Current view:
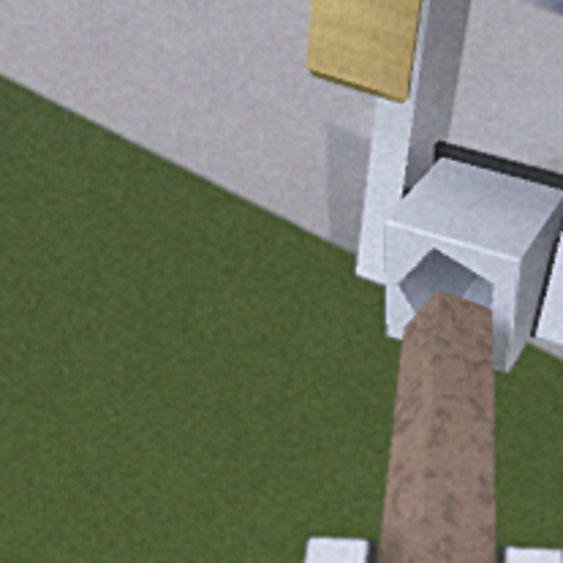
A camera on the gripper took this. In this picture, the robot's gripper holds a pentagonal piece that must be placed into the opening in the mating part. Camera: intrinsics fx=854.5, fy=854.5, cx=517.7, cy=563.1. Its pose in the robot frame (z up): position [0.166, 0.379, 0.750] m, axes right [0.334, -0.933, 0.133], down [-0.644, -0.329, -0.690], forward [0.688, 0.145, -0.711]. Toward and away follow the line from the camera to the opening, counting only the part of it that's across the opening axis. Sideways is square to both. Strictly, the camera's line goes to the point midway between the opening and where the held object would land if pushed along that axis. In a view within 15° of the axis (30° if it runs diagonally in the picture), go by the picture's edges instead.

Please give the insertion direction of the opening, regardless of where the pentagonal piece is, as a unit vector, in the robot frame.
[0.99, 0.01, 0.10]
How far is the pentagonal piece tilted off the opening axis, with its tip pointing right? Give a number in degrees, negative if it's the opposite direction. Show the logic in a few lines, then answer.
Tip at (451, 329)
30 mm back along its center line: (445, 465)
If it were straight, that would be at (362, 456)
The difference has a component of 71.1 px right
At about 7.93 px/mm, that's 71.1 / 7.93 = 9.0 mm
Its tail end leans asin(9.0 / 30) = 17° that way, so its tip points left
So: -17
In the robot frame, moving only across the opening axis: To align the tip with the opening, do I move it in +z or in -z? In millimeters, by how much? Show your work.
Move right ≈ -2.8 mm, along [0.06, -0.89, -0.45]
Move away from the camera ≈ -1.9 mm, along [0.09, 0.45, -0.89]
z: -2.8 × -0.45 + -1.9 × -0.89 = 3.0 mm
So: +z, 3.0 mm
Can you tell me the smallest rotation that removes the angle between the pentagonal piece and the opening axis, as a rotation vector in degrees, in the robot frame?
[2, -3, -21]
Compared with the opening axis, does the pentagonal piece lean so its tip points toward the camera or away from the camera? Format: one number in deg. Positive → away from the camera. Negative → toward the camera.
12
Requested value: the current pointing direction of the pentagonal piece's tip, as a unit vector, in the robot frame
[0.93, 0.37, 0.05]
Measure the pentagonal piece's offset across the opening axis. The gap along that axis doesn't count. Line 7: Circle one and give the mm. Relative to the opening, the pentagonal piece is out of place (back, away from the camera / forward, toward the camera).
Back, away from the camera, 1.9 mm
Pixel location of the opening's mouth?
(448, 301)
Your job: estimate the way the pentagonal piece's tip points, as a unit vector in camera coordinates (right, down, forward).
[-0.03, -0.75, 0.66]
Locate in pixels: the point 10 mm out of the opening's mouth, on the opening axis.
(421, 338)
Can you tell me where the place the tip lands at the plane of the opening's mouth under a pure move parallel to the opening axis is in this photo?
(457, 321)
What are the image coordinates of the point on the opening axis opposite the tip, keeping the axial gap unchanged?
(442, 309)
